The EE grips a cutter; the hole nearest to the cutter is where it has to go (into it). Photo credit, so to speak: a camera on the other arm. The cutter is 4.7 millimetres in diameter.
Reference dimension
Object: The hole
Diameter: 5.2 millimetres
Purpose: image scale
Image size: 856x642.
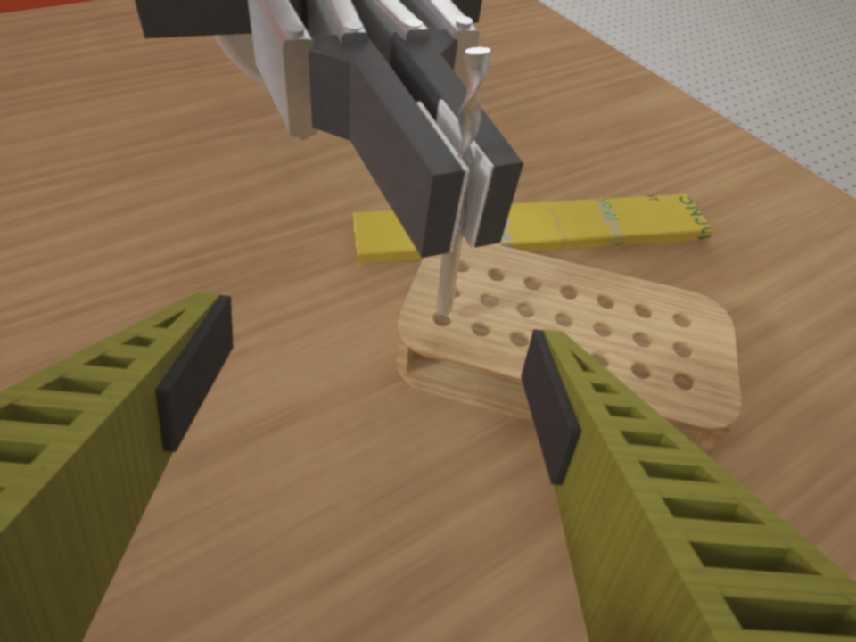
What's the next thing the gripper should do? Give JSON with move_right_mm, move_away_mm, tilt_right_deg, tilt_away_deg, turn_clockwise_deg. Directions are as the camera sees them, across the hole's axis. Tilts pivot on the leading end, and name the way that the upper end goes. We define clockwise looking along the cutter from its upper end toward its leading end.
{"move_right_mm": 0.0, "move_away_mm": 0.2, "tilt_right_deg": 0, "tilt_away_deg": 0, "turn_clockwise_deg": 0}
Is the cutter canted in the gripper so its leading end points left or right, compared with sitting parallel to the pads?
right
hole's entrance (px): (442,318)
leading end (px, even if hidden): (443,309)
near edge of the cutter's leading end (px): (443,314)
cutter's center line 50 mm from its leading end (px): (464,156)
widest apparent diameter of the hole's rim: 18 px
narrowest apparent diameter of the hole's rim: 14 px
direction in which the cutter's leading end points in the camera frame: [-0.06, 0.63, 0.77]
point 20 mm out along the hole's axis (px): (449,269)
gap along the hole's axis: 4 mm
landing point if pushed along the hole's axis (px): (442,319)
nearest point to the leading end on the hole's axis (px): (444,309)
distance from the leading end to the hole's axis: 0 mm
